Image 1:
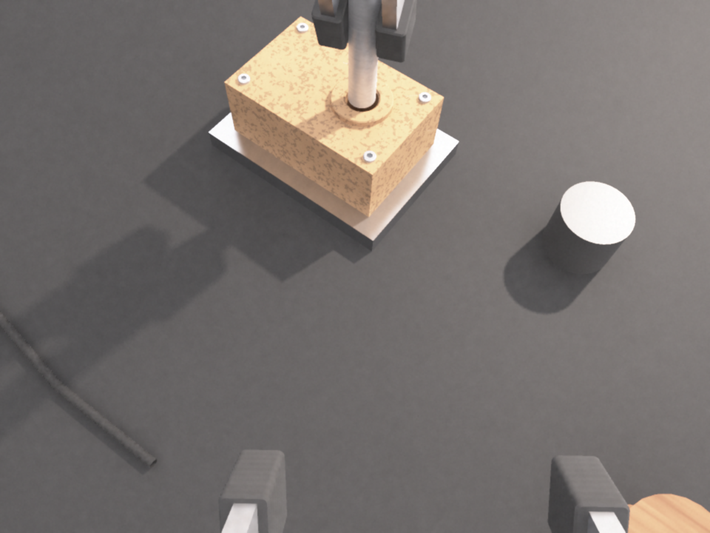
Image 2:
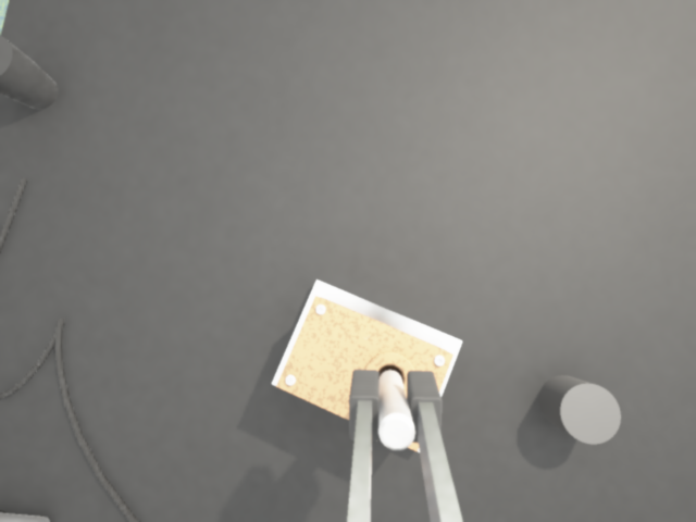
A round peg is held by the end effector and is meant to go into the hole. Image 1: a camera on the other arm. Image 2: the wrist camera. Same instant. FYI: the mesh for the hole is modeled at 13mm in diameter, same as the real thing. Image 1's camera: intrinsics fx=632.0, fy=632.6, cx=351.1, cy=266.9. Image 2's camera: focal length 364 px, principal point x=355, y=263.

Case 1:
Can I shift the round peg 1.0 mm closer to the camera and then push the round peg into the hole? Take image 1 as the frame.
No. That move goes the wrong way. Swing the round peg's tail end 3.4° farther from the camera, pivoting on its tip. Move the round peg 1.0 mm farther from the camera. Then guide it straight in.
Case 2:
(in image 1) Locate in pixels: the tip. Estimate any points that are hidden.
x=361, y=98
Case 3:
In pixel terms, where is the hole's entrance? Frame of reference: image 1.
x=362, y=97
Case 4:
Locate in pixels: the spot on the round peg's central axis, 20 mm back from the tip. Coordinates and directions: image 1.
x=363, y=61
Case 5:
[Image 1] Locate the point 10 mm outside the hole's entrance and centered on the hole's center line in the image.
x=363, y=78
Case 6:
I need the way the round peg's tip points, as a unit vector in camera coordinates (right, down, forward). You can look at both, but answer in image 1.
[-0.01, 0.41, 0.91]
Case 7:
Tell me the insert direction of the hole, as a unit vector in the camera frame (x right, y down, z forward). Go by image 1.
[-0.02, 0.47, 0.88]
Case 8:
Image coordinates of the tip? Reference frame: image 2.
x=390, y=381
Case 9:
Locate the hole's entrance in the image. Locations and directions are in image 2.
x=390, y=379
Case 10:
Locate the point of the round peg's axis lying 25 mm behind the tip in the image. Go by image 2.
x=392, y=396
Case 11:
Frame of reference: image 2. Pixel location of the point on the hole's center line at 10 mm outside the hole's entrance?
x=390, y=383
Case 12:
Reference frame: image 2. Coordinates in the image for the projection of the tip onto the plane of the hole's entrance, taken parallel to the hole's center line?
x=390, y=381
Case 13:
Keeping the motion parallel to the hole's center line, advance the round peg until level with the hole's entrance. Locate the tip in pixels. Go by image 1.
x=361, y=99
